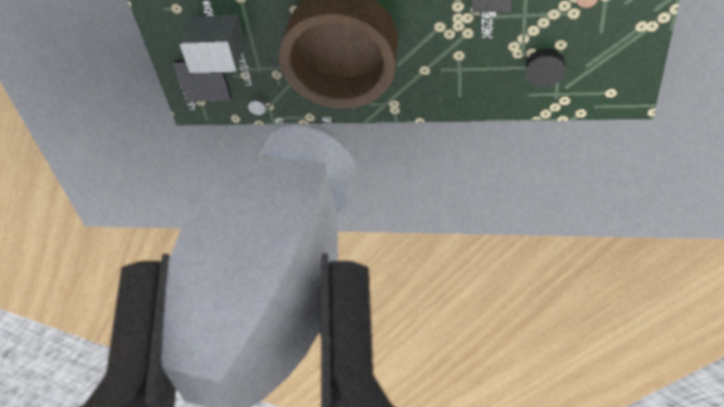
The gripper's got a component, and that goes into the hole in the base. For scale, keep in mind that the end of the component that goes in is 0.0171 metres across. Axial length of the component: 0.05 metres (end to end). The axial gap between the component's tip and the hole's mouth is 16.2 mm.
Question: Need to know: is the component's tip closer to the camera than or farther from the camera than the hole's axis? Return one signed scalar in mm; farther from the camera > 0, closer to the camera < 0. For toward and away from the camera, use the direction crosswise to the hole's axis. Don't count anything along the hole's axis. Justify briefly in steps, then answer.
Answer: Tip at (318, 145), hole at (336, 64)
Gap along the axis ≈ 16.2 mm
Pushed straight in, it lands at (331, 86)
Its miss has a component of 23.1 px farther from the camera
Scale that way ≈ 4.12 px/mm
Offset = 23.1 / 4.12 = 5.6 mm
Answer: 5.6
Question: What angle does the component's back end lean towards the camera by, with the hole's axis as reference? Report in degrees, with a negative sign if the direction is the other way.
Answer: -5
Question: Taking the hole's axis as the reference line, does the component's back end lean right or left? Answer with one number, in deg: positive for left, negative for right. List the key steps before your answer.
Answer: Tip at (318, 145)
30 mm back along its center line: (254, 279)
If it were straight, that would be at (288, 280)
The difference has a component of 33.6 px left
At about 6.45 px/mm, that's 33.6 / 6.45 = 5.2 mm
Its back end leans asin(5.2 / 30) = 10° that way, so its tip points right
Answer: 10
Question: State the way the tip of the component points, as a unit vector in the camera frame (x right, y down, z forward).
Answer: [0.34, -0.75, 0.57]
